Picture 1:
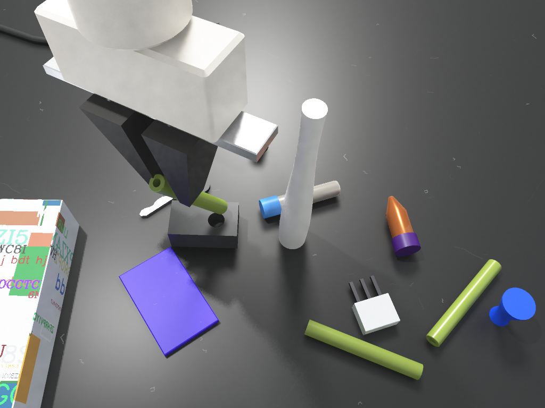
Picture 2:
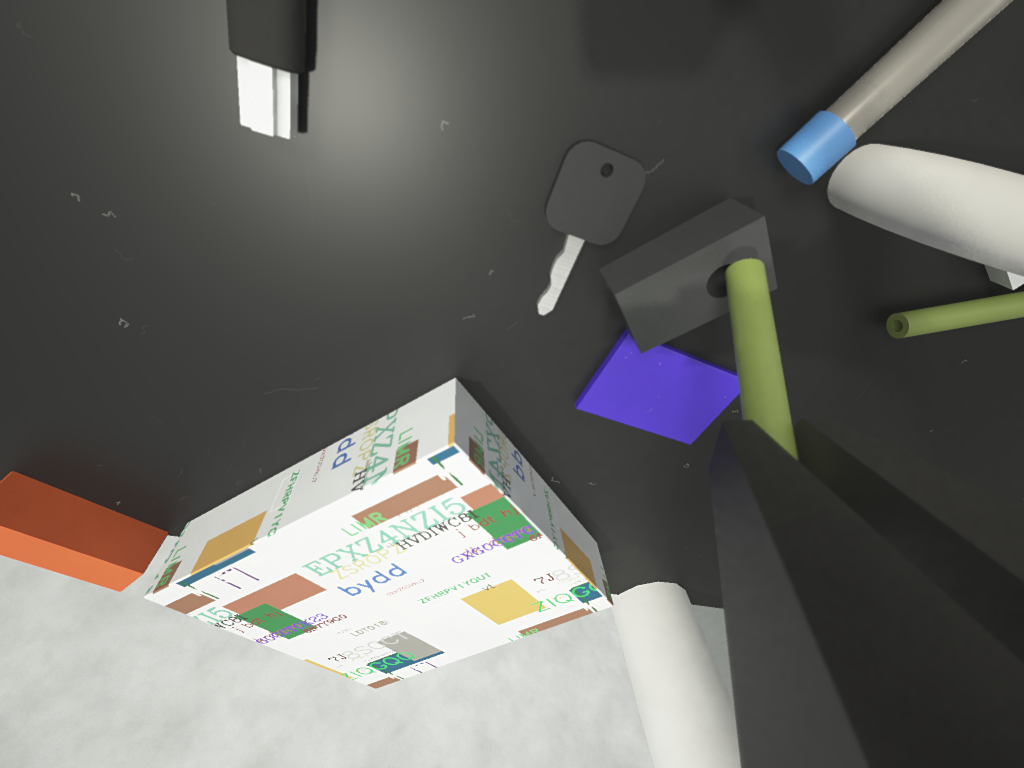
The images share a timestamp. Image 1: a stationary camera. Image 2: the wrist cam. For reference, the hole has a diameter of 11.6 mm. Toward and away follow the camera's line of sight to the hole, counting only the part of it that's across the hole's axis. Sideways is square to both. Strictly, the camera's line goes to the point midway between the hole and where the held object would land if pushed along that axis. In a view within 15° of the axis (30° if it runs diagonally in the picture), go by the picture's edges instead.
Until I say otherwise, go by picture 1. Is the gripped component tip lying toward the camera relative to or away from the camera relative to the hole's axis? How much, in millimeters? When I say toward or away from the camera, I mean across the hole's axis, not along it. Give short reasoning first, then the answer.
Picture 1: tip at (220, 206), hole at (216, 219)
Picture 2: tip at (744, 270), hole at (724, 281)
Let g be the gap along the axis, d the offset away from picture 1's camera, and s the offset to the right in picture 1
s ≈ 4.2 mm
In picture 1 it looks 8.5 mm out along the axis: 0.46 g + 0.89 d - 0.01 s = 8.5
In picture 2 it looks 1.8 mm out along the axis: 0.62 g - 0.75 d + 0.21 s = 1.8
Solving: g = 8.1 mm, d = 5.4 mm
Answer: 5.4 mm away

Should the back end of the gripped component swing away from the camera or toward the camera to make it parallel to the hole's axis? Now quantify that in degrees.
15 deg away

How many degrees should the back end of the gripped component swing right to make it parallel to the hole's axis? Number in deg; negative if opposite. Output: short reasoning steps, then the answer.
Tip at (220, 206)
50 mm back along its center line: (182, 192)
If it were straight, that would be at (216, 167)
The difference has a component of 36.7 px left
At about 1.68 px/mm, that's 36.7 / 1.68 = 21.8 mm
Its back end leans asin(21.8 / 50) = 26° that way, so its tip points right
Answer: +26
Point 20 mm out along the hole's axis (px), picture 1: (214, 206)
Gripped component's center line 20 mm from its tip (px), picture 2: (752, 327)
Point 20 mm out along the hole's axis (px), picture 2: (758, 310)
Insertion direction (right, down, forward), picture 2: [-0.09, -0.60, 0.79]
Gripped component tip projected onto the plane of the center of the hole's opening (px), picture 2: (731, 260)
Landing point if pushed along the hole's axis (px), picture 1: (221, 212)
